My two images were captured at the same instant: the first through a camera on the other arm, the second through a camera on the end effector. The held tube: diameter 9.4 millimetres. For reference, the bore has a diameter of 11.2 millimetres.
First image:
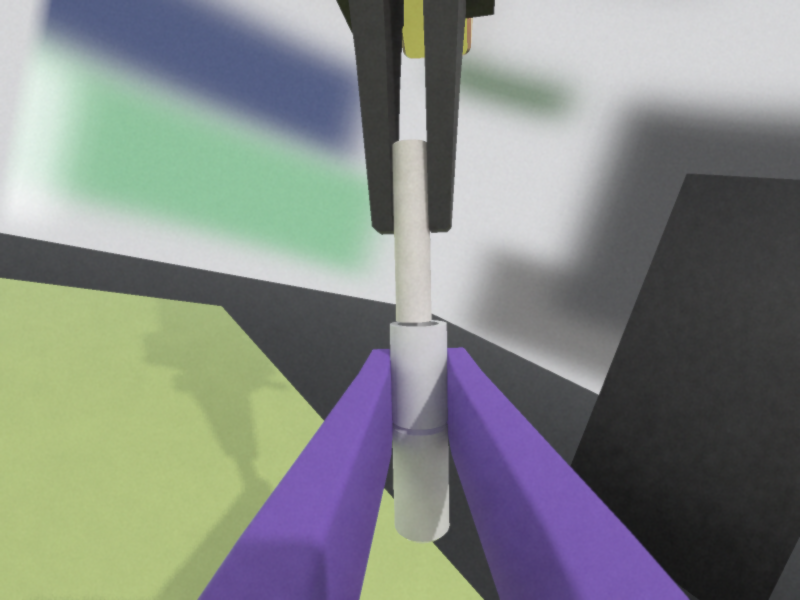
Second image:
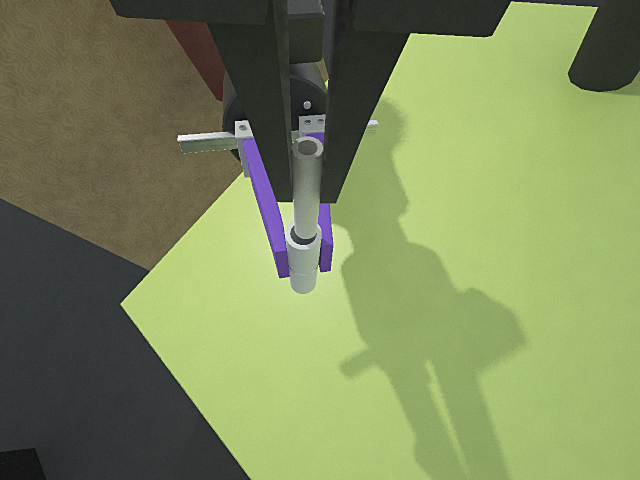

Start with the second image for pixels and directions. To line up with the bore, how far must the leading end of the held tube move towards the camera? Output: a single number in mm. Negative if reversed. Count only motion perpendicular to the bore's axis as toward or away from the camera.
+1.4

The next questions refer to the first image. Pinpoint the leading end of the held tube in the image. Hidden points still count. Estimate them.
(413, 320)

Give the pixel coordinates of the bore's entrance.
(418, 323)

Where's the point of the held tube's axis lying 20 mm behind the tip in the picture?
(412, 244)

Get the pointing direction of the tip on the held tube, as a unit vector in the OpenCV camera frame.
[0.02, 1.00, 0.08]

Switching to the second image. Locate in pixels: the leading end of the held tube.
(305, 229)

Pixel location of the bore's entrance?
(303, 233)

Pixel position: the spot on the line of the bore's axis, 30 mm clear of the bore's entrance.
(303, 188)

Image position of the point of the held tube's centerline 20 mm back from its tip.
(306, 200)

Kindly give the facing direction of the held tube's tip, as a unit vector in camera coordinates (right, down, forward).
[-0.05, 0.48, 0.88]

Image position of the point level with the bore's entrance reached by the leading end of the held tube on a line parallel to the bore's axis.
(305, 230)

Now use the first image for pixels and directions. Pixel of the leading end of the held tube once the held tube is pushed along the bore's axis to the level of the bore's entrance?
(413, 324)
